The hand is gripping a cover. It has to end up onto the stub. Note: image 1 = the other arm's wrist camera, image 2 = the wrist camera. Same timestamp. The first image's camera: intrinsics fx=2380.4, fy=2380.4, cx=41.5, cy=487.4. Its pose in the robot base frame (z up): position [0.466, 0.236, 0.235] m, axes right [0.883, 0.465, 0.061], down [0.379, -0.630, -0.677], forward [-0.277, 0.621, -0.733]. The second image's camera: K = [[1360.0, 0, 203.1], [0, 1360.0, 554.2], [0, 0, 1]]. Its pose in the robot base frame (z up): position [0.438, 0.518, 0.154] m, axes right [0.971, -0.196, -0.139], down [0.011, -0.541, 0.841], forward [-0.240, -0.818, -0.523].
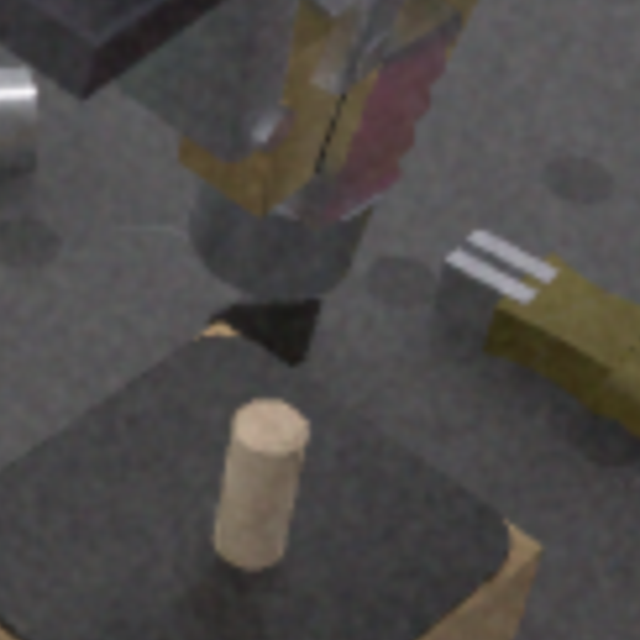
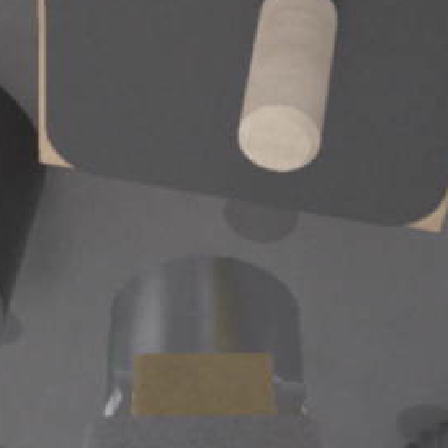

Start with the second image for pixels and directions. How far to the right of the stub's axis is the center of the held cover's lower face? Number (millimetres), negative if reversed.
-4.2
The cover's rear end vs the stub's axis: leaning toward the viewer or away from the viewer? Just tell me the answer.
toward
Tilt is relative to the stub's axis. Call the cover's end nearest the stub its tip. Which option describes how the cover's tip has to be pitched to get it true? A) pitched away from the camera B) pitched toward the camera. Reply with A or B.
B
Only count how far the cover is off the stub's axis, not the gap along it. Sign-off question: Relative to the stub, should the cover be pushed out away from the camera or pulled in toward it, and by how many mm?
In toward the camera, 0.7 mm
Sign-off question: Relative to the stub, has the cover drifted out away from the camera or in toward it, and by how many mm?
Out away from the camera, 0.7 mm
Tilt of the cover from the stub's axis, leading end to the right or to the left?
left
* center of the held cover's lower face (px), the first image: (269, 240)
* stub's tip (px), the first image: (271, 421)
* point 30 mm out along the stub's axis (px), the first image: (309, 222)
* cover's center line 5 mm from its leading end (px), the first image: (281, 207)
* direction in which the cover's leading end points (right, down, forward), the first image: [-0.18, 0.61, 0.77]
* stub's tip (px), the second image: (278, 144)
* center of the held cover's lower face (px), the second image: (204, 322)
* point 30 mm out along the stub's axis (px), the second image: (242, 364)
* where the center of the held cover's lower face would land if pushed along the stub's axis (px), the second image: (238, 142)
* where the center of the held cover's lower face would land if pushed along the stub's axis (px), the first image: (240, 404)
